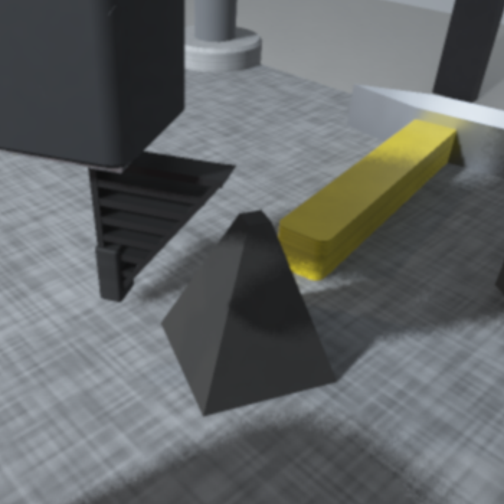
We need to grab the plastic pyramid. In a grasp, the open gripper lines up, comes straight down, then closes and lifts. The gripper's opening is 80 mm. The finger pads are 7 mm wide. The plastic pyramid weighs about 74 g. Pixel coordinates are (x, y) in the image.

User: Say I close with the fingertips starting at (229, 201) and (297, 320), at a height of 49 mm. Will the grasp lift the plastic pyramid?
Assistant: Yes
